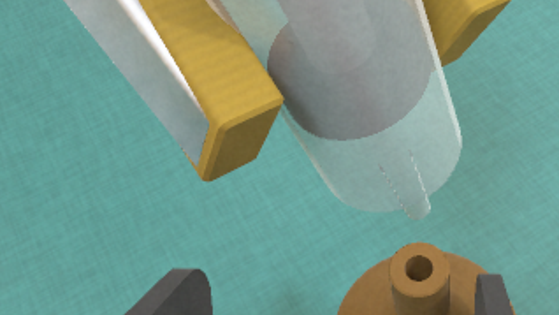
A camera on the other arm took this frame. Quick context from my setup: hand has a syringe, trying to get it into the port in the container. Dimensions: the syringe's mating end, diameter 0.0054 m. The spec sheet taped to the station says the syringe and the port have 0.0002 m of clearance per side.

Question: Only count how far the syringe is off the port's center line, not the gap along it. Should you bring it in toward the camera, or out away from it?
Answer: In toward the camera
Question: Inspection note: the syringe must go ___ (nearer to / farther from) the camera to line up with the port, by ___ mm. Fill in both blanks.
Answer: Nearer to, 1.2 mm
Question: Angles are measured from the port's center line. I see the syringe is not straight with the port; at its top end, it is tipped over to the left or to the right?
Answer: It is tipped to the left.
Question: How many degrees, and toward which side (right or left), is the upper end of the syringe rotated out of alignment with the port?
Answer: 11° to the left
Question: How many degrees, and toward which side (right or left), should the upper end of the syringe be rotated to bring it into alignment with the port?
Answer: 11° to the right
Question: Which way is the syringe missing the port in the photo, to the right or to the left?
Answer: It's missing it to the right.
